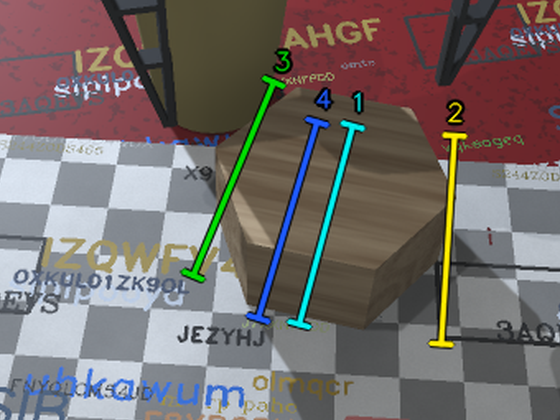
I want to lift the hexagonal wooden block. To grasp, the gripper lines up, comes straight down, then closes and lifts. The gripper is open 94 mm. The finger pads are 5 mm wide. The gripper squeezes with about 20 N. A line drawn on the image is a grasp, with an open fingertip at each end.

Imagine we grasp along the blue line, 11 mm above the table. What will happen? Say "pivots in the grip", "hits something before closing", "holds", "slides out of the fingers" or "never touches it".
holds
